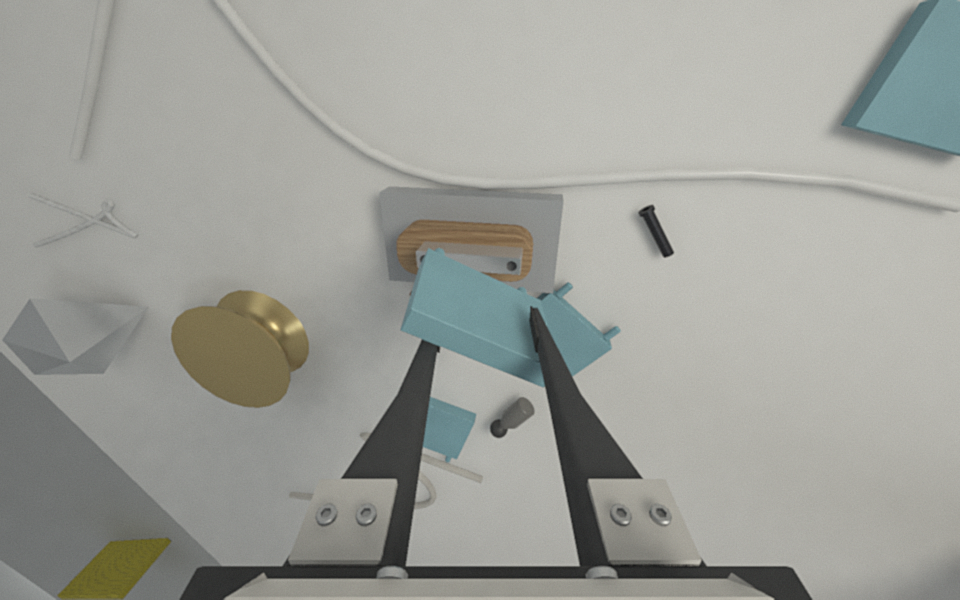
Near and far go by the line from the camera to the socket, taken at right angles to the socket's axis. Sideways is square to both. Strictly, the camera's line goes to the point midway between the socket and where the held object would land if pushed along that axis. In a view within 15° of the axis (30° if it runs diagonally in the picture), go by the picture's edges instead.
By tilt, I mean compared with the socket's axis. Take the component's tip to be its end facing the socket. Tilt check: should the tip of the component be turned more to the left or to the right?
right

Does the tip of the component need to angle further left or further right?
Further right

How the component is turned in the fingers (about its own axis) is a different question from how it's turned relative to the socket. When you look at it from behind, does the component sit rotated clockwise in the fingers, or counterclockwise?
clockwise

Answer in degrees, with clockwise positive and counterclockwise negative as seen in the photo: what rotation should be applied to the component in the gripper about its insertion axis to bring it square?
-27.6°

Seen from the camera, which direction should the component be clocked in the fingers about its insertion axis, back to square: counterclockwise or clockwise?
counterclockwise

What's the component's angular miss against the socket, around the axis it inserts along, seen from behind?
27.2 degrees clockwise

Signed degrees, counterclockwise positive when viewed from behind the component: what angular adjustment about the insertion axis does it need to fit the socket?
+27.2

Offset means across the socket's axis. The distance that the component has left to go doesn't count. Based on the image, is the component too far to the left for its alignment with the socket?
No

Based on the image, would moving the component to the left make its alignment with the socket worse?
No
